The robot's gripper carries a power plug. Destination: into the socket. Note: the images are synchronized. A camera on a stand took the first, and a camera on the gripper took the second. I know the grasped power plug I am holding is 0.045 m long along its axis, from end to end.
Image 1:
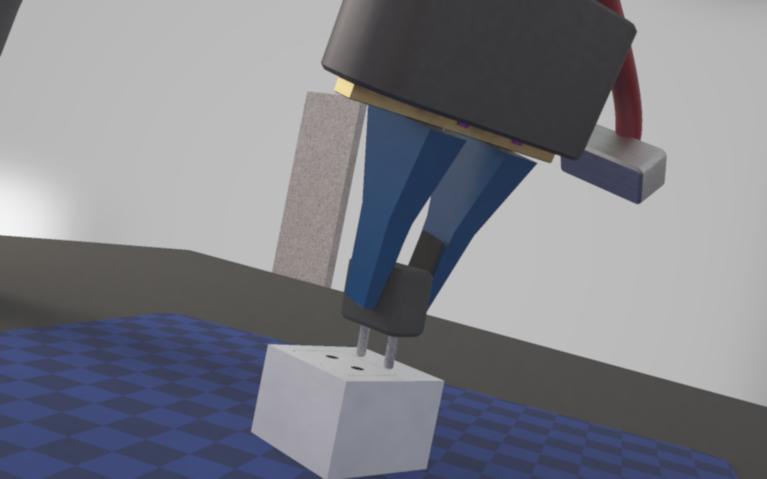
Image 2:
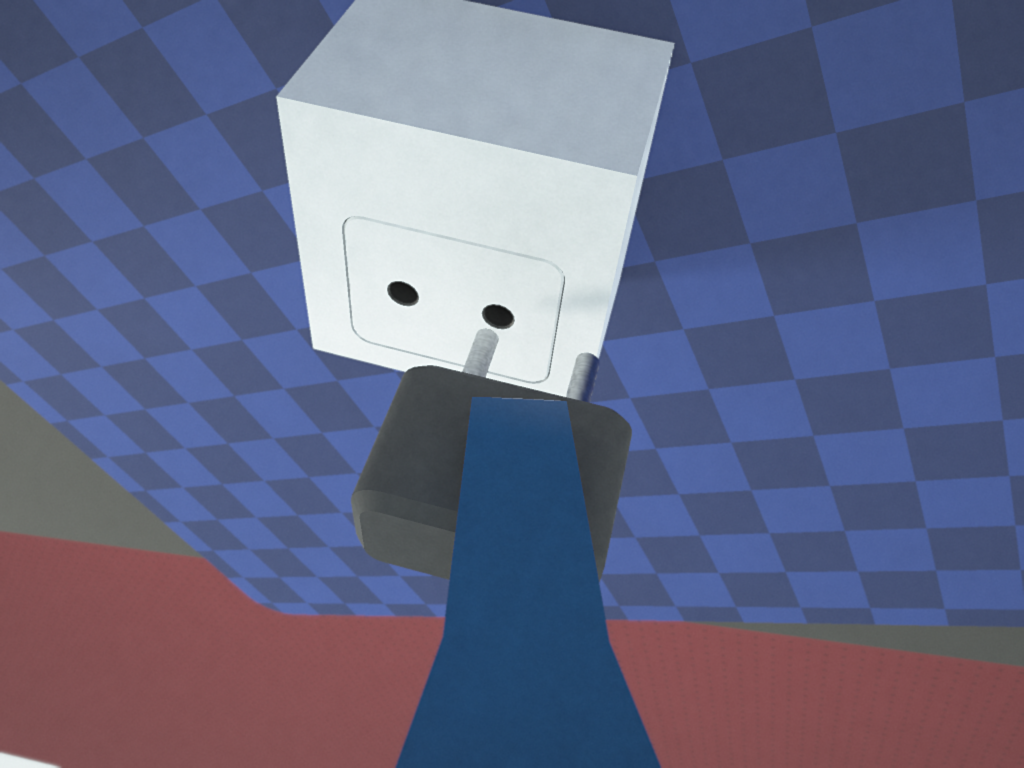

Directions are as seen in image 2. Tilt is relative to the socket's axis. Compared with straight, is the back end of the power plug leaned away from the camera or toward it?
Away from the camera
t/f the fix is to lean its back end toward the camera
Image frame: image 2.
true
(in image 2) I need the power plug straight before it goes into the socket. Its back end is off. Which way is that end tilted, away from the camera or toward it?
Away from the camera.
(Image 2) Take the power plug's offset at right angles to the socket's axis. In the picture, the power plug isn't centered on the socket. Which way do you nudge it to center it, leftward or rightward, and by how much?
Leftward, 18 mm
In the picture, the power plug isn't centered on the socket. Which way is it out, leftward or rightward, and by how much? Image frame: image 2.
Rightward, 18 mm
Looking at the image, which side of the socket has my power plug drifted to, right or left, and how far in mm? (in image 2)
Right, 18 mm
